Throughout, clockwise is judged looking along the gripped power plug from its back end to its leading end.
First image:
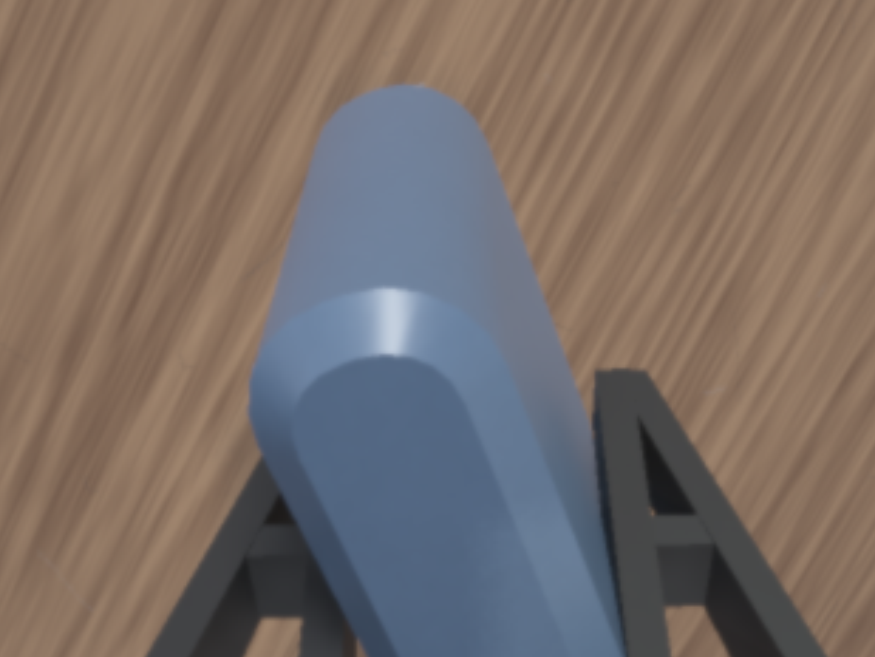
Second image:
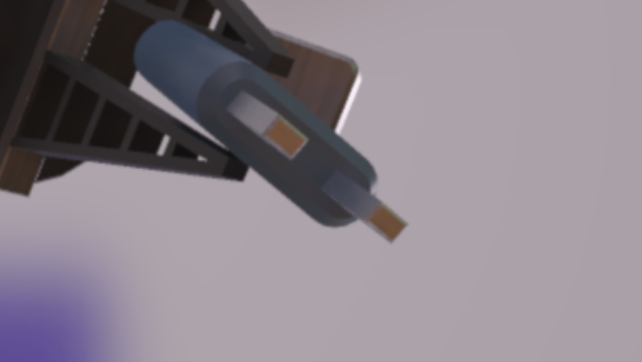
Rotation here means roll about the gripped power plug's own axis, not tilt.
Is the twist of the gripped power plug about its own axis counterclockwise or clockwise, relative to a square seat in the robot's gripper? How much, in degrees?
18.9 degrees counterclockwise
